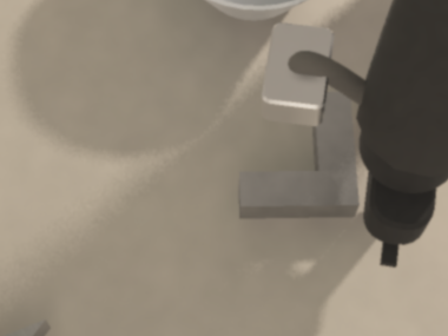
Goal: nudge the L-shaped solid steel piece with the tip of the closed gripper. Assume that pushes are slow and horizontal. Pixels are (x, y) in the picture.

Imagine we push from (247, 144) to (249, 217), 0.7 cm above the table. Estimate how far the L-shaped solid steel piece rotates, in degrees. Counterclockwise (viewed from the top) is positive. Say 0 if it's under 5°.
30
